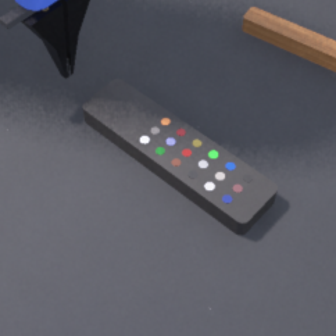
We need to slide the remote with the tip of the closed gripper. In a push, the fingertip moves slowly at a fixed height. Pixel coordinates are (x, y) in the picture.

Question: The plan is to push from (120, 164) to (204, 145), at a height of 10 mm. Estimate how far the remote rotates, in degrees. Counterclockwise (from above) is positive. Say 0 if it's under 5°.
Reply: 0
